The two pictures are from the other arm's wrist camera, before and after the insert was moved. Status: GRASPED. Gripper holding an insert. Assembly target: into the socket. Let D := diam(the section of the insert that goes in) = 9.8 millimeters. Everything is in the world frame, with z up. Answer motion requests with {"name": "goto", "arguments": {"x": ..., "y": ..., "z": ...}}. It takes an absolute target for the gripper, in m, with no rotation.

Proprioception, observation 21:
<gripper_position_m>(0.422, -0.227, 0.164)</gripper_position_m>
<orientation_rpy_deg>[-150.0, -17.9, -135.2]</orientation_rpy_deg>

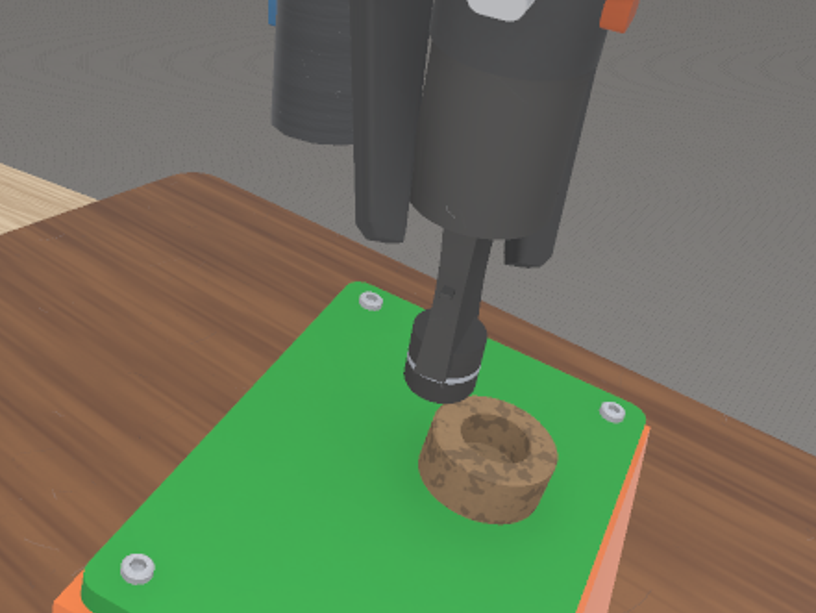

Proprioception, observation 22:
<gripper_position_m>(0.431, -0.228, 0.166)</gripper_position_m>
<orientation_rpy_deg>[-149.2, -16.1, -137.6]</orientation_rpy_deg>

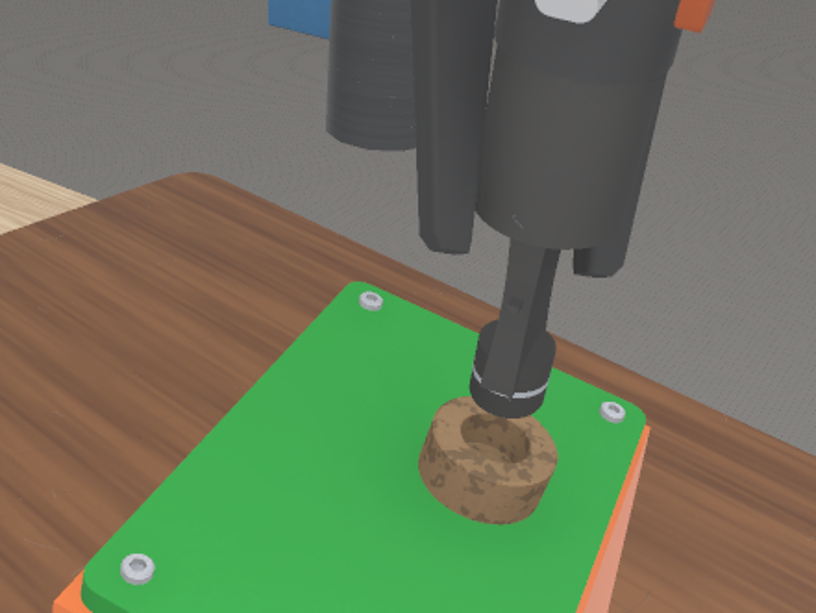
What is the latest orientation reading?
[-149.2, -16.1, -137.6]
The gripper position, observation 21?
(0.422, -0.227, 0.164)
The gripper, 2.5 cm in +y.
{"name": "goto", "arguments": {"x": 0.431, "y": -0.203, "z": 0.166}}
